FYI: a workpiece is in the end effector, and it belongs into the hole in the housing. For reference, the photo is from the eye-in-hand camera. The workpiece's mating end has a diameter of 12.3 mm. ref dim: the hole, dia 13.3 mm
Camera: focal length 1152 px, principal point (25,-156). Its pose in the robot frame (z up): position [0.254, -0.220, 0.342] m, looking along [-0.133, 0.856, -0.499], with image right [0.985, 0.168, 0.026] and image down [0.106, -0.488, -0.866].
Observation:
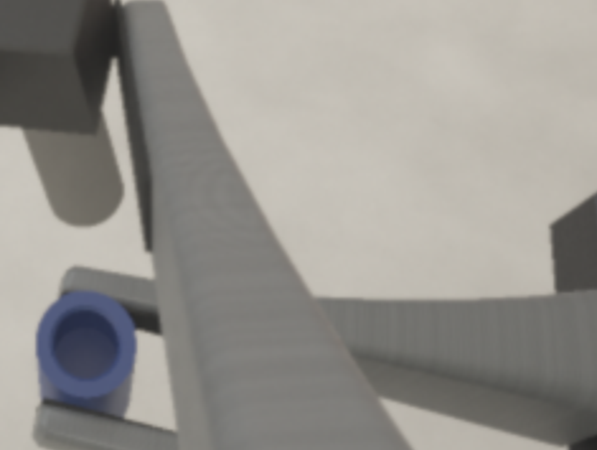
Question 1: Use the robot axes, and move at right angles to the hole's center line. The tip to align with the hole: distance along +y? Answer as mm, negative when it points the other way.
-2
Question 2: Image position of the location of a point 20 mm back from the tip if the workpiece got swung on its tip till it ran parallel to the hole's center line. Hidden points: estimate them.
(87,138)
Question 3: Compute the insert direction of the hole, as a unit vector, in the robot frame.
[0.00, 0.35, -0.94]
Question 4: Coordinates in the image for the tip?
(86,194)
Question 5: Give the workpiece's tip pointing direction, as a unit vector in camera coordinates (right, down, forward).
[0.21, 0.73, 0.65]
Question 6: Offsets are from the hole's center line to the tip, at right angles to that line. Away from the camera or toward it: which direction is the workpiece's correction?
Toward the camera.
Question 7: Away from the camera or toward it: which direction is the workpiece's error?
Away from the camera.
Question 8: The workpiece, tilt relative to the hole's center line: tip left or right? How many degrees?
10.5° right
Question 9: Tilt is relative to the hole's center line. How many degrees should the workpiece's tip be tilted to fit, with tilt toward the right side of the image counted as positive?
-10.5°
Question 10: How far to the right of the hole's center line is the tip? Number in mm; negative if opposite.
0
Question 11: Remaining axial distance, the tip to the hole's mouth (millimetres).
69 mm
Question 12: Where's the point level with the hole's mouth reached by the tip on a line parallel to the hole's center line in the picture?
(84,330)
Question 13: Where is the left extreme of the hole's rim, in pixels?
(53,341)
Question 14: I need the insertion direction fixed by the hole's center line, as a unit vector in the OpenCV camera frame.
[0.04, 0.64, 0.77]
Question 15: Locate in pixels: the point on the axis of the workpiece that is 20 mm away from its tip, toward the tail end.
(62,121)
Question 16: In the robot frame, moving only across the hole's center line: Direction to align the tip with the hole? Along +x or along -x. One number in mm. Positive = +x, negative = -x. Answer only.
1
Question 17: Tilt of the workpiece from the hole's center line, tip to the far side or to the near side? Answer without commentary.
Near side
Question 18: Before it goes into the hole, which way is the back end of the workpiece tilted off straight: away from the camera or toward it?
The back end is tilted 8.0° away from the camera.
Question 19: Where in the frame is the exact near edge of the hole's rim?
(85,377)
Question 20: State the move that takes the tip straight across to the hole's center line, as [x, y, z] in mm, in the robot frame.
[0.6, -2.1, -0.8]
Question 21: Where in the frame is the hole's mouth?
(86,342)
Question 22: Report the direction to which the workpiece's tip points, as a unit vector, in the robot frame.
[0.20, 0.24, -0.95]
